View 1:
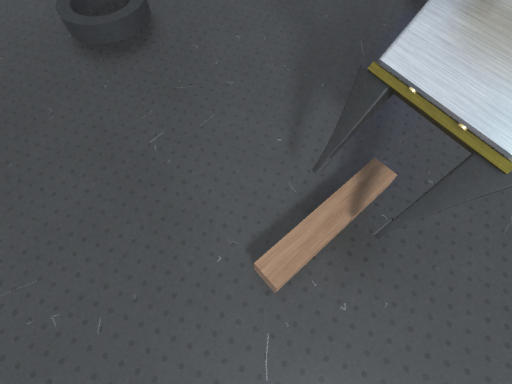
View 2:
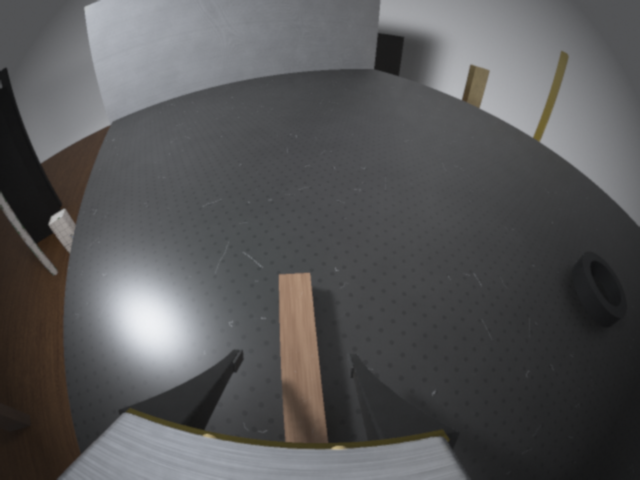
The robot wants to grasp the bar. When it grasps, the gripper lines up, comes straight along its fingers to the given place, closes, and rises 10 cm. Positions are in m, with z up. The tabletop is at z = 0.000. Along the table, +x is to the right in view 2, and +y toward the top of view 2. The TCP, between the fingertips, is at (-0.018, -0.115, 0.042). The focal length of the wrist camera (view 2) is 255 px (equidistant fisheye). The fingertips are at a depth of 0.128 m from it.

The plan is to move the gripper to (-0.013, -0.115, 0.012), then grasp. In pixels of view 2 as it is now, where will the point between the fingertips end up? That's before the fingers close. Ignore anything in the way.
(303, 371)

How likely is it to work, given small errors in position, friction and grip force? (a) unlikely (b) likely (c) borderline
b
